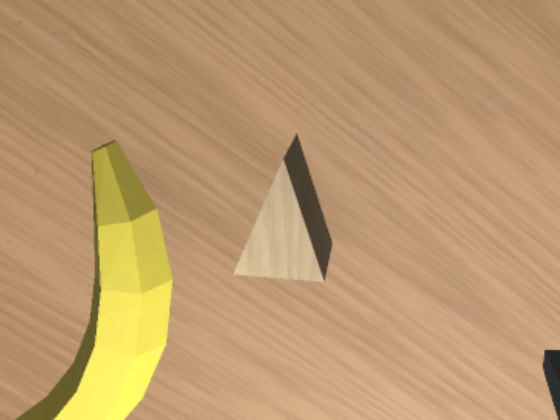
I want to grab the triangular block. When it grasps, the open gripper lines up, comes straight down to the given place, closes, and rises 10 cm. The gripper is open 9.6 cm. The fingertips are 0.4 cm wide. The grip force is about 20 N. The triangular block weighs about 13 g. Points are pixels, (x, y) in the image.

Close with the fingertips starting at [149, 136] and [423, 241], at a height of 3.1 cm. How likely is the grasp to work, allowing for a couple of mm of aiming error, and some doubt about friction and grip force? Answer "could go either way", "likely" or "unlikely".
could go either way
